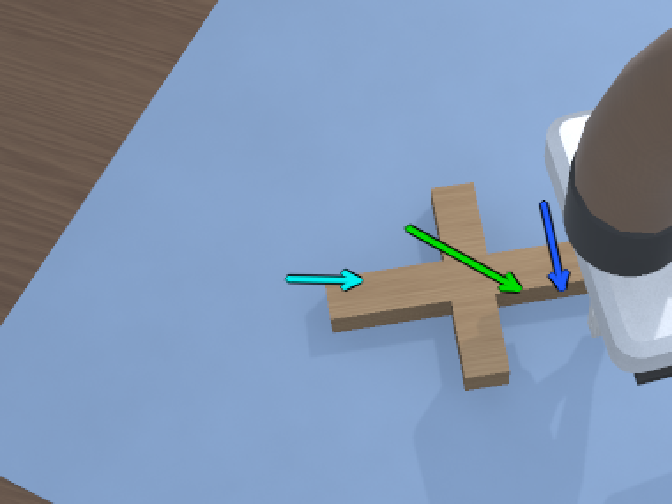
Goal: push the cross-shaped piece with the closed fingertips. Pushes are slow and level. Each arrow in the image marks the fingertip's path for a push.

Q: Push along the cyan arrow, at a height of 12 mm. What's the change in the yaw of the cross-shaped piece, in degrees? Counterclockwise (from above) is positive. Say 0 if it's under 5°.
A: 0
